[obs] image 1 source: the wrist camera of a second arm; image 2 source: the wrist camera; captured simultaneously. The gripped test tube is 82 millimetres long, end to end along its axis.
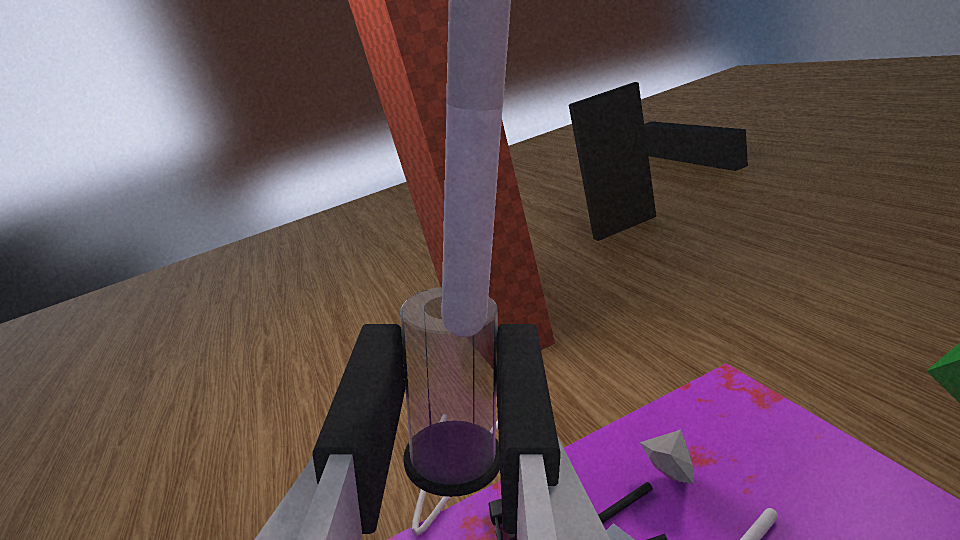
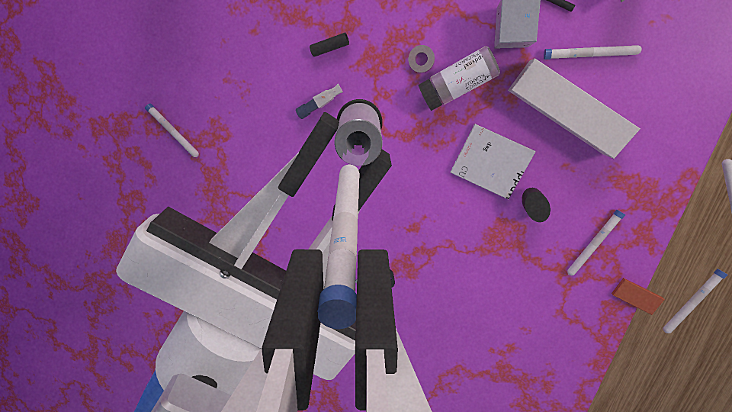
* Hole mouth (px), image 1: (449, 307)
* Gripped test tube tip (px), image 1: (463, 332)
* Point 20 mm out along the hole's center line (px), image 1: (446, 211)
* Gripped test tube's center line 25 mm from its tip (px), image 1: (469, 203)
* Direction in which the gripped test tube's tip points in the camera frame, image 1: [-0.06, 0.87, 0.49]
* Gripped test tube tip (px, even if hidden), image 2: (349, 170)
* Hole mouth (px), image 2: (358, 143)
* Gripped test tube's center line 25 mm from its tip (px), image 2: (347, 199)
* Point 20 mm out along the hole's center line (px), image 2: (357, 158)
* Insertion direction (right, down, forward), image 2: [0.00, -0.40, 0.92]
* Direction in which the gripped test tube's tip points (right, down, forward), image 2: [0.00, -0.50, 0.87]
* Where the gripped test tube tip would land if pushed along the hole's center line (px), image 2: (349, 169)
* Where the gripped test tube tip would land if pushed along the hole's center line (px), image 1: (463, 336)
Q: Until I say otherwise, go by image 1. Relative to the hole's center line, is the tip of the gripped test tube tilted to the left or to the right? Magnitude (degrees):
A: 3° left
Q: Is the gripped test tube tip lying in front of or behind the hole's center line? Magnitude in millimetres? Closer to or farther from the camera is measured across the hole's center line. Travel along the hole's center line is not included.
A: 11 mm in front
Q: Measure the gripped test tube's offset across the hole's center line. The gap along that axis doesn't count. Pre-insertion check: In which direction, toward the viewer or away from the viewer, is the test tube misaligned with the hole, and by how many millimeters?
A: Toward the viewer, 11 mm
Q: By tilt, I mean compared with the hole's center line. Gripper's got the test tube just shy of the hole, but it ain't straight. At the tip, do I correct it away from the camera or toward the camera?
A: Toward
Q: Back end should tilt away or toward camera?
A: away
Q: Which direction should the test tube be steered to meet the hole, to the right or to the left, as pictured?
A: It should be steered to the left.
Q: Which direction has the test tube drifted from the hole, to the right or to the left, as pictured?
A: It has drifted to the right.
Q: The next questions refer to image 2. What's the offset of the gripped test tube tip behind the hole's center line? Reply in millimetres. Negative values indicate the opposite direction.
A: 11
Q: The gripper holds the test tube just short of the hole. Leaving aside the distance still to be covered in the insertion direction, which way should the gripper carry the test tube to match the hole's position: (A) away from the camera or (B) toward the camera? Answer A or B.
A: B
